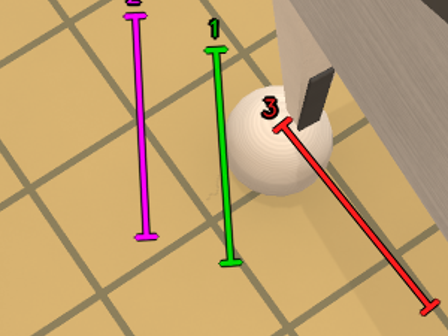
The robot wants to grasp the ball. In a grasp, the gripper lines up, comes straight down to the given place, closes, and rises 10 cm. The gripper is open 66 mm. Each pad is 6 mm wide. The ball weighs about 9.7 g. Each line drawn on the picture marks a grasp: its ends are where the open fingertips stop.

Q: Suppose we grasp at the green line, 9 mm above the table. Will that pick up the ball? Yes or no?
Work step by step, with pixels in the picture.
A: Open fingertips: (216, 49) and (230, 262)
Way in: clear.
The fingers overlap it by 16 mm from their tips.
They meet a corner or a slope.
That's too steep for friction to hold.
Answer: No
